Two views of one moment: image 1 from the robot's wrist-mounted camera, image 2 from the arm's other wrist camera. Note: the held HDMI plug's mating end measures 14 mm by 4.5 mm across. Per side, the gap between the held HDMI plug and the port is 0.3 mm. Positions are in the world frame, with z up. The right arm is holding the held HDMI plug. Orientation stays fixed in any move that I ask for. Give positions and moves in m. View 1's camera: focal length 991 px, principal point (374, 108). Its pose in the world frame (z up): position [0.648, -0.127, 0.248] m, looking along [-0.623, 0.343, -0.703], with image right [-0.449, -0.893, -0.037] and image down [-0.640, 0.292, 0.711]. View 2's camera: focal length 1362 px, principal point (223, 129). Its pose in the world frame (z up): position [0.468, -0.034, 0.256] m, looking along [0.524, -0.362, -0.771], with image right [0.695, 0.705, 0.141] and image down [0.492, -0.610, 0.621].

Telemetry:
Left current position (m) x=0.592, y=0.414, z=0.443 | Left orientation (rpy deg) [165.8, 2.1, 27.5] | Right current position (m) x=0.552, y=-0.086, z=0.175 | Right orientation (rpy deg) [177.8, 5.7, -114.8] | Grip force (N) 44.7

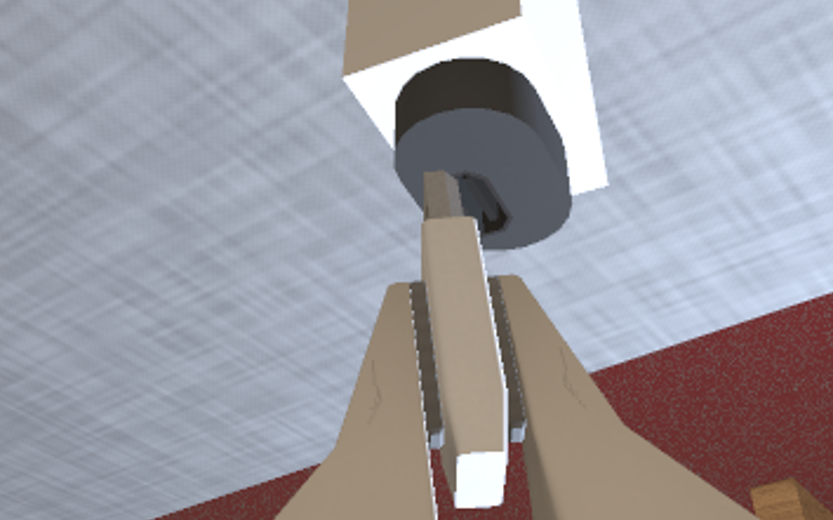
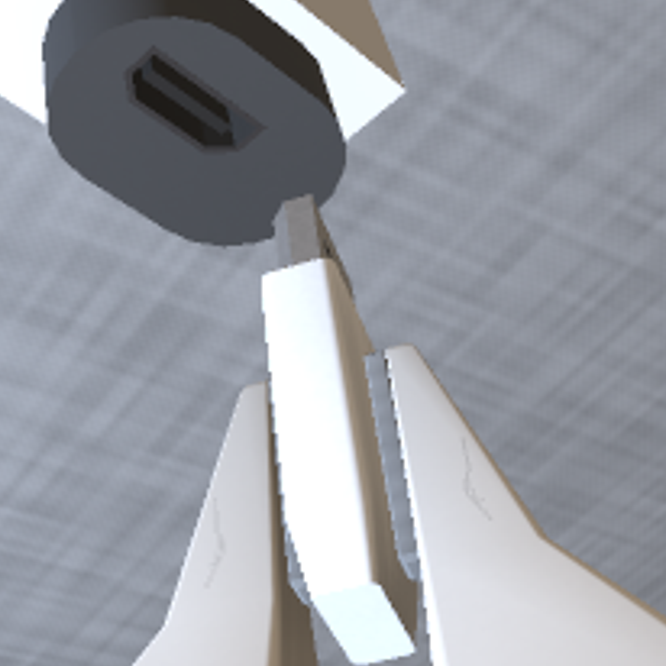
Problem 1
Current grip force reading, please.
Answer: 44.7 N
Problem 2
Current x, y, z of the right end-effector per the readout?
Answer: x=0.552, y=-0.086, z=0.175
